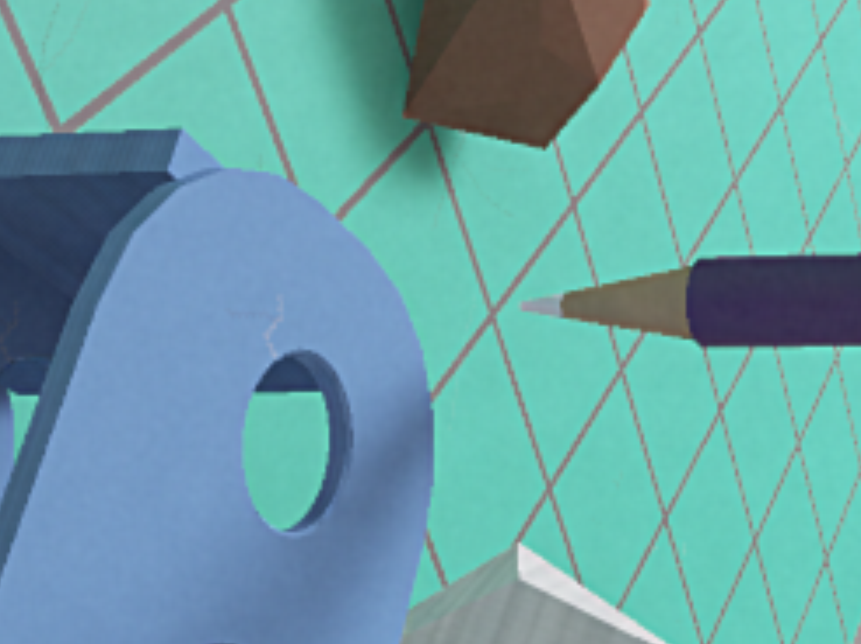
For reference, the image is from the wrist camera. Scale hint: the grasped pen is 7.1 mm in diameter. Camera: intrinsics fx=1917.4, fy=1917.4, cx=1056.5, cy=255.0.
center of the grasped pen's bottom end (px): [521, 306]
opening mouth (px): [300, 442]
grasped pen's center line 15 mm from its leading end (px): [701, 302]
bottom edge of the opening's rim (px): [299, 531]
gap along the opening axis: 1.2 mm
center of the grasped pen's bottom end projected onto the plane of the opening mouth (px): [508, 306]
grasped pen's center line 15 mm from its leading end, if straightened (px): [701, 302]

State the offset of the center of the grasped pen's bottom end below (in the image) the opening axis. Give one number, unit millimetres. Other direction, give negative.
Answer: -9.4

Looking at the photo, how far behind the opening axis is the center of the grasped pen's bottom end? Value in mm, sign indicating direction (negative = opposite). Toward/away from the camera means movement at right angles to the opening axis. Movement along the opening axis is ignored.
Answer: 27.8

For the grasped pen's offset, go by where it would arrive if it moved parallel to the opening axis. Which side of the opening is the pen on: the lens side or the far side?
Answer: the far side
